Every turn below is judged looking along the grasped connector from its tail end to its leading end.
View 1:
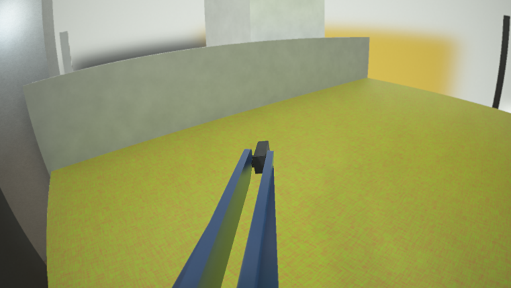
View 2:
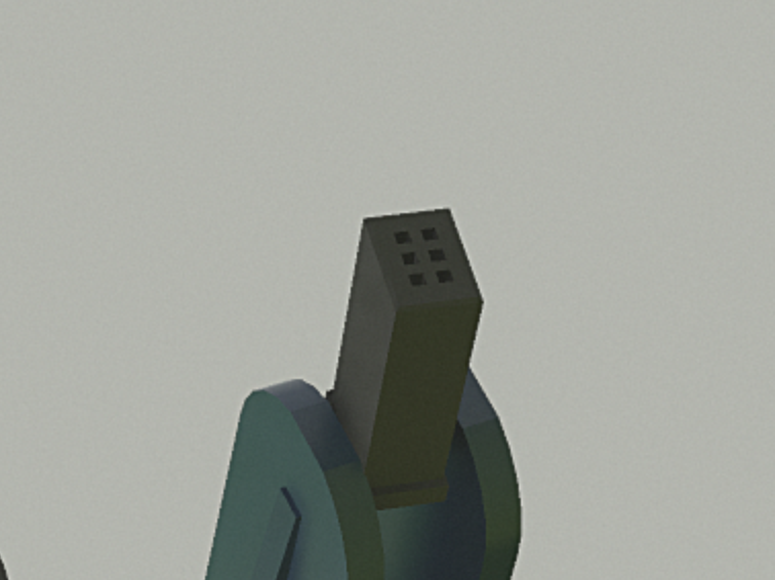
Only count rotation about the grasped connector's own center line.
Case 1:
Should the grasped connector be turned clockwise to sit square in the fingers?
yes
